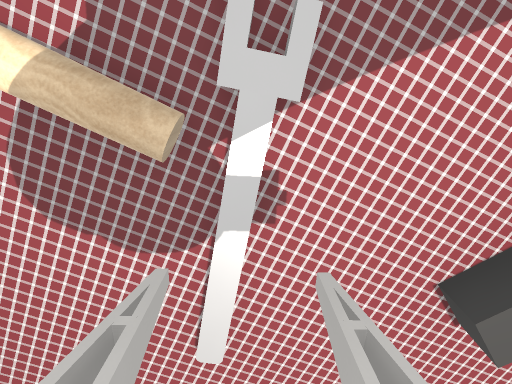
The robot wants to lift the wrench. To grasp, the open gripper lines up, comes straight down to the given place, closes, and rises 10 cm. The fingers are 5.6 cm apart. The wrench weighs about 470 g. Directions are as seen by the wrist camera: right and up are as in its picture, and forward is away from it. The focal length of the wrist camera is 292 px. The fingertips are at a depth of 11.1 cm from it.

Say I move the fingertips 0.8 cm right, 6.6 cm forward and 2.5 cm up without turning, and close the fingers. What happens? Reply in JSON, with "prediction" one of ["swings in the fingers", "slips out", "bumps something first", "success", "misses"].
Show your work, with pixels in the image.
Open fingertips: (215, 203) and (307, 206)
Their height above the table: 0.5 cm
Way in: clear.
The fingers overlap it by 0.7 cm from their tips.
Width at the pads: 1.9 cm
Once gripped, the pads press on it about 5° from head-on.
Weight: about 470 g
Center of mass: (238, 199), 0.4 cm horizontally from the middle of where it's gripped
The pads can hold that.
Answer: {"prediction": "success"}
